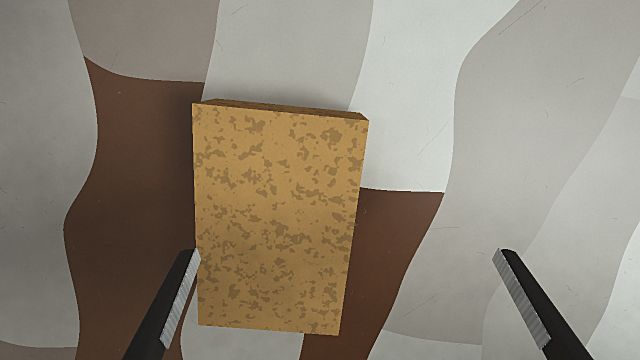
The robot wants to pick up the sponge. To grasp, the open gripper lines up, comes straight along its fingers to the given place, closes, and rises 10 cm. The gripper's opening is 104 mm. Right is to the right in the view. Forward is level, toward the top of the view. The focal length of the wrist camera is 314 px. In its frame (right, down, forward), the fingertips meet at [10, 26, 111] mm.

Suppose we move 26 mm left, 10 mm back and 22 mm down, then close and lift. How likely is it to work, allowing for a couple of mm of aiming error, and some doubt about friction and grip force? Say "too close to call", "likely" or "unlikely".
too close to call

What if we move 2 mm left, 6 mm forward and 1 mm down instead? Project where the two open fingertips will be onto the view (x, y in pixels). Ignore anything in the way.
[193, 237] and [491, 237]

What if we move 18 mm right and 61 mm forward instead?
[235, 68] and [591, 70]

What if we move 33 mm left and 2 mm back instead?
[106, 258] and [400, 259]
